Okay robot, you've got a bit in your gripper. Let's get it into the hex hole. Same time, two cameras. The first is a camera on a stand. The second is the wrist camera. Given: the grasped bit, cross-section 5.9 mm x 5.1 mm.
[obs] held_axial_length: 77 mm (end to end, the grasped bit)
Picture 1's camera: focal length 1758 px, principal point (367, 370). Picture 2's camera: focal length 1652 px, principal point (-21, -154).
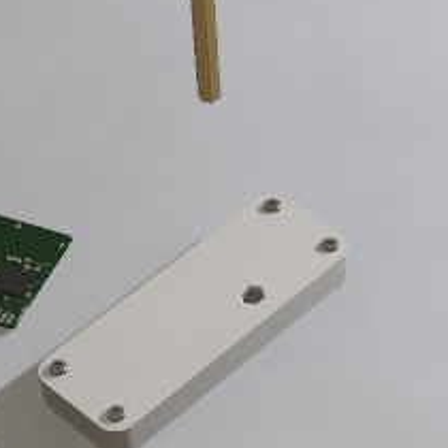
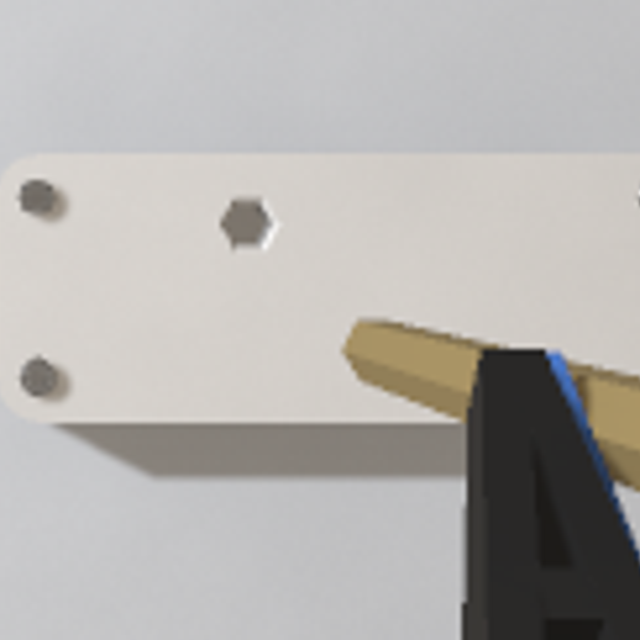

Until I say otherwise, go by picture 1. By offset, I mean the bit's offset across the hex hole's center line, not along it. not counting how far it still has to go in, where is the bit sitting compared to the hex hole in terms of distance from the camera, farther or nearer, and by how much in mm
farther, 8.0 mm
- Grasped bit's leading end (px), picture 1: (209, 96)
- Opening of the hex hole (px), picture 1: (251, 294)
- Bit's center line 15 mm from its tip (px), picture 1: (206, 49)
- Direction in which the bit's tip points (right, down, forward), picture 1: [-0.02, 0.63, 0.78]
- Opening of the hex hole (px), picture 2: (249, 224)
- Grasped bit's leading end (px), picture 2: (373, 350)
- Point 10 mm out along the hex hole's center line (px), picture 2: (262, 224)
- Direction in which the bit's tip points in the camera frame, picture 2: [0.00, 0.22, 0.97]
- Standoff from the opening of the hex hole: 65.5 mm
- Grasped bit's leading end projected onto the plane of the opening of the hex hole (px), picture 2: (255, 314)
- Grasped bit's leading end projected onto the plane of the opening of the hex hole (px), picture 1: (221, 274)

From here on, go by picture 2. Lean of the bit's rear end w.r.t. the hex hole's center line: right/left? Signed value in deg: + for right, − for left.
0

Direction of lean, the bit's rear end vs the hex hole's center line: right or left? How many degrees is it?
0 degrees
